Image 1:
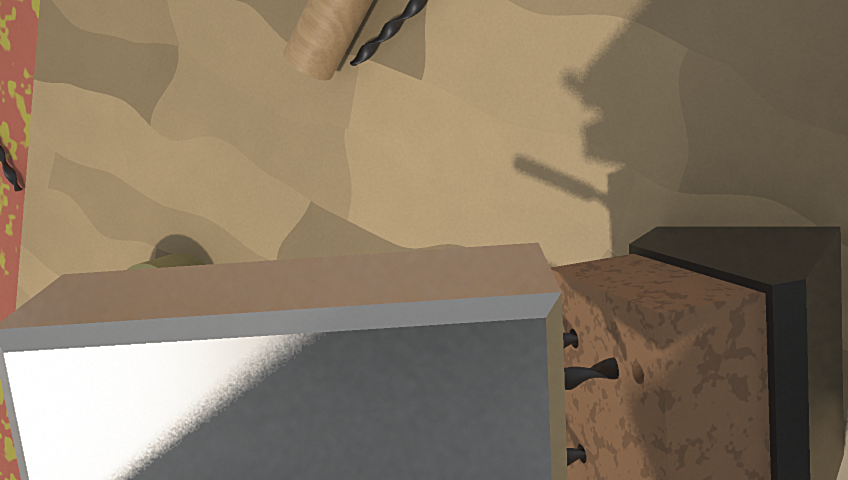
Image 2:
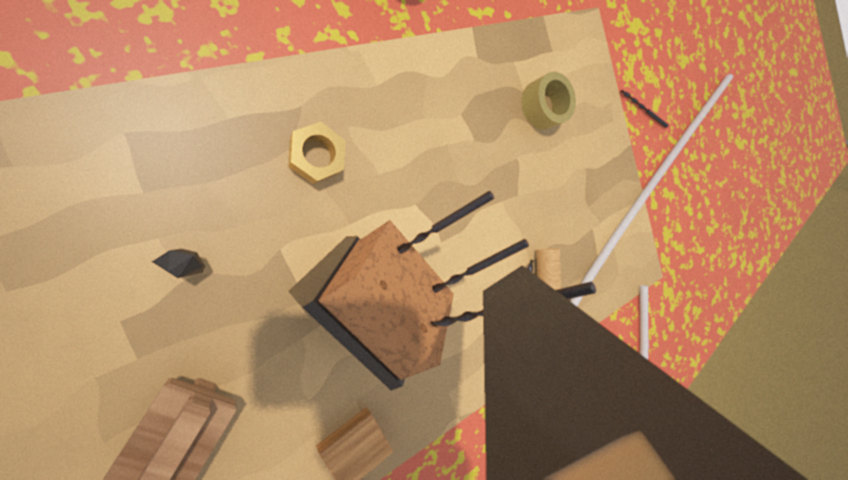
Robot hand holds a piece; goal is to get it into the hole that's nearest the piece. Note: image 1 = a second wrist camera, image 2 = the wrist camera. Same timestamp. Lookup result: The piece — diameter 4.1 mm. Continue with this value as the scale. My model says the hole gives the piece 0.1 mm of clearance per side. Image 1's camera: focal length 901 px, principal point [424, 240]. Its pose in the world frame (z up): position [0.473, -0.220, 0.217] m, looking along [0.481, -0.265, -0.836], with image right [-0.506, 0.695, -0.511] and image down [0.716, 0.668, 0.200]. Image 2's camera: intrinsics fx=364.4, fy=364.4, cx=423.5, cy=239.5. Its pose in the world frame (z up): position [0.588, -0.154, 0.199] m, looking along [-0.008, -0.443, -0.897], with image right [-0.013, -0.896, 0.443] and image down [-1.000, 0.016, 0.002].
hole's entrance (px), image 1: [637, 373]
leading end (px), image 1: [615, 368]
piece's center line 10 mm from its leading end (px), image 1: [571, 377]
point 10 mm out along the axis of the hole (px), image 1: [588, 383]
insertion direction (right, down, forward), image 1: [0.95, -0.14, 0.28]
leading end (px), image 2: [433, 324]
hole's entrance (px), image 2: [424, 328]
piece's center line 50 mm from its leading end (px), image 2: [547, 297]
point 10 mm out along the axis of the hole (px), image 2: [443, 319]
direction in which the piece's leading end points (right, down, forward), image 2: [-0.75, 0.31, 0.59]
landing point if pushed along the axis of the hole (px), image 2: [426, 327]
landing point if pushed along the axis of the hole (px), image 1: [632, 364]
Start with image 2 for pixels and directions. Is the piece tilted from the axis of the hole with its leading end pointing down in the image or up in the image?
up
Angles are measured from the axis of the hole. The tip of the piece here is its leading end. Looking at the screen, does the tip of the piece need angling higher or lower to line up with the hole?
Lower
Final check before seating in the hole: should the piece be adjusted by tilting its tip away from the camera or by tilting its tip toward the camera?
It should be adjusted by tilting its tip 7.2° toward the camera.
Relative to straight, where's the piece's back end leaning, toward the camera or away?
It's leaning toward the camera.
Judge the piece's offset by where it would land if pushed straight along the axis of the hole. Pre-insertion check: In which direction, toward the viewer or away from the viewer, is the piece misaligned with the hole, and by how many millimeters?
Away from the viewer, 2.1 mm
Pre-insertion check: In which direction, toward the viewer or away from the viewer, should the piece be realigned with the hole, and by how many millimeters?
Toward the viewer, 2.1 mm
